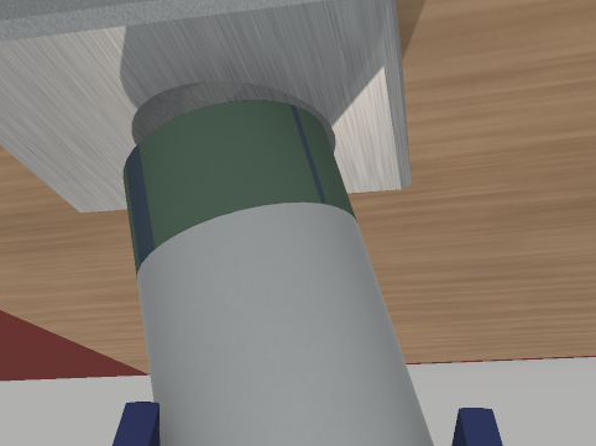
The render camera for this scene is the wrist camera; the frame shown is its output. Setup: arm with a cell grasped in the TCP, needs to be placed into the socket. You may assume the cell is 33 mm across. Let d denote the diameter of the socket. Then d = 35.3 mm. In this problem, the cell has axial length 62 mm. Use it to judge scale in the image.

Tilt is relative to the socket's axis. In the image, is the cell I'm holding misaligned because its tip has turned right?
No
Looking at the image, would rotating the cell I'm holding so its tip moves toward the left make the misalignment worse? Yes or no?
Yes
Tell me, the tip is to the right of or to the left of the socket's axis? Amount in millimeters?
Left, 1 mm
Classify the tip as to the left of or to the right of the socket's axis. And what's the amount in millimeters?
Left, 1 mm
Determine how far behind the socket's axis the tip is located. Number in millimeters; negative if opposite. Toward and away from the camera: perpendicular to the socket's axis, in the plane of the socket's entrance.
-5
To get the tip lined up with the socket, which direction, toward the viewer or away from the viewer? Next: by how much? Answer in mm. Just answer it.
Away, 5 mm
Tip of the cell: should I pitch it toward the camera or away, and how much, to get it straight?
Toward, 3°
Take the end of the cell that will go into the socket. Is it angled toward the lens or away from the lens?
Away from the lens
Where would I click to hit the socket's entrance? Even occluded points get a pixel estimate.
(234, 143)
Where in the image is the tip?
(228, 162)
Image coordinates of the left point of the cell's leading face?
(123, 177)
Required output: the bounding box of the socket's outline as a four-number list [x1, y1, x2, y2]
[131, 81, 335, 189]
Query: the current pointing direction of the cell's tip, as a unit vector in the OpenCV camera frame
[-0.27, -0.83, 0.49]
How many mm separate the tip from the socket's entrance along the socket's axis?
7 mm
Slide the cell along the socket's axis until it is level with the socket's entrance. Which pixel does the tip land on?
(232, 126)
